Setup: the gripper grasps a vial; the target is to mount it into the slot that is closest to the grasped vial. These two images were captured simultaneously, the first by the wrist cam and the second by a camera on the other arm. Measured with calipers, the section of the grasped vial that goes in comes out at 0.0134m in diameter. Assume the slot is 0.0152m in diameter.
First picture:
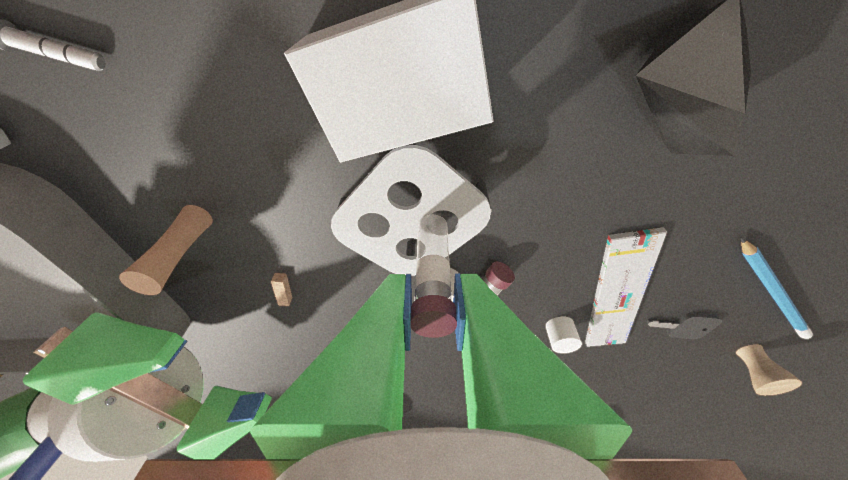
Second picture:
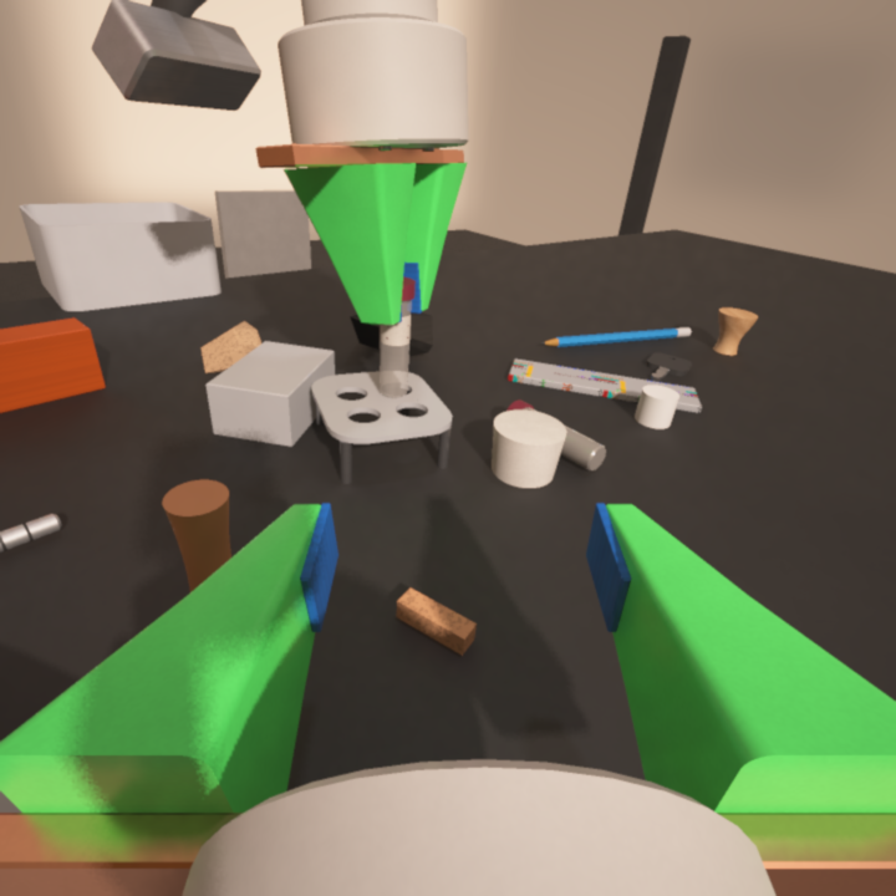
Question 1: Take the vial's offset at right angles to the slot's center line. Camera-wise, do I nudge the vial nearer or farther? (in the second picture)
farther
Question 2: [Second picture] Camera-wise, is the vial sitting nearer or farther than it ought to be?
nearer
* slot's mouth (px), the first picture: [442, 223]
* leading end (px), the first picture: [432, 224]
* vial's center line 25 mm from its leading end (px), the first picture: [432, 263]
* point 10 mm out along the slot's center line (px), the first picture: [443, 237]
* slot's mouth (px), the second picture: [396, 389]
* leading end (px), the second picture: [393, 392]
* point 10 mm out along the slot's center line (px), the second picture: [397, 370]
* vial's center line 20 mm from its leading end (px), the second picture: [394, 353]
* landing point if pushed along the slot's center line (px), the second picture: [393, 392]
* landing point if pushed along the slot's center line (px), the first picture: [432, 224]
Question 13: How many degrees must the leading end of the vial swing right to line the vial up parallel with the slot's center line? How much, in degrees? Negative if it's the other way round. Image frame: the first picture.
0.0
